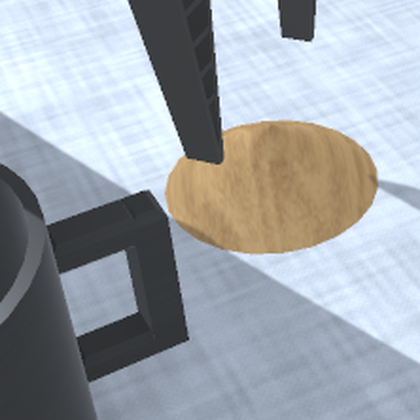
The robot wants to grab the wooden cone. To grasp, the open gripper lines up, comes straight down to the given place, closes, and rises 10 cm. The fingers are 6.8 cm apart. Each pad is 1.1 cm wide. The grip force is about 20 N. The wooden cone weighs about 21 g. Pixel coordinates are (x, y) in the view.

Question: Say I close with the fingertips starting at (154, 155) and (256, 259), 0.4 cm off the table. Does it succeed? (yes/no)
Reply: no
